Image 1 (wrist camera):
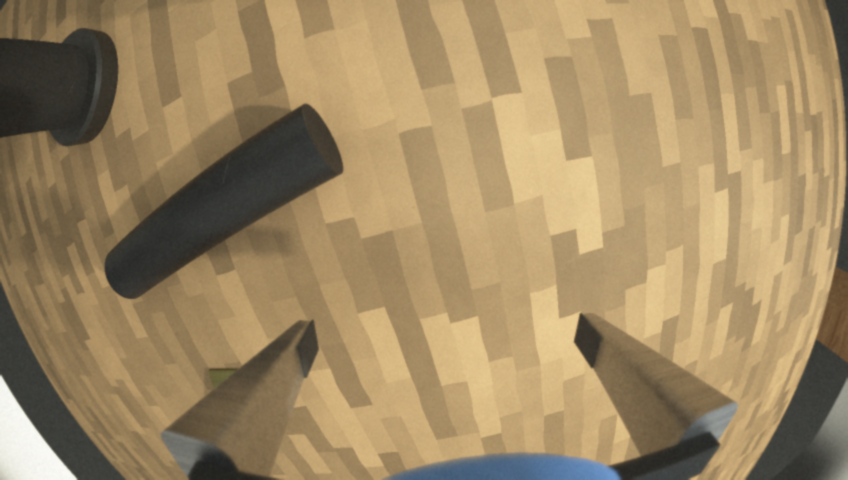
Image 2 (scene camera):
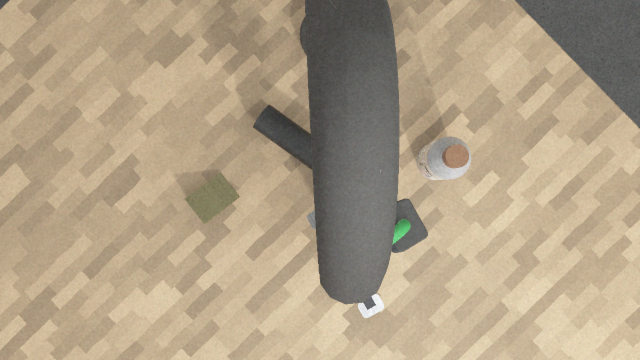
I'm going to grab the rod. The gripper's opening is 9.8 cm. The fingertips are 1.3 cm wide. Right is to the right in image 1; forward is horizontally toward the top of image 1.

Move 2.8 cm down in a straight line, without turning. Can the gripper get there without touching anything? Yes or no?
Yes
